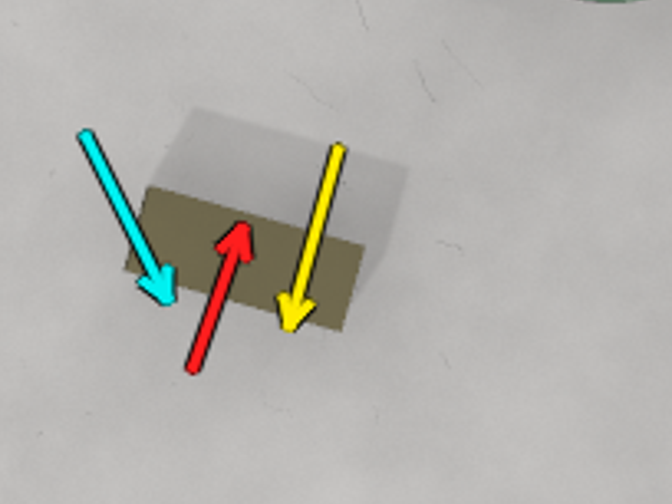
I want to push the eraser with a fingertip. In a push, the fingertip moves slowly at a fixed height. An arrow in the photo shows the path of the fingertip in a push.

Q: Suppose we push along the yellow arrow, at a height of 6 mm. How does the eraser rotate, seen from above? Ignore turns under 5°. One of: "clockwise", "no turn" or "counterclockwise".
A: clockwise
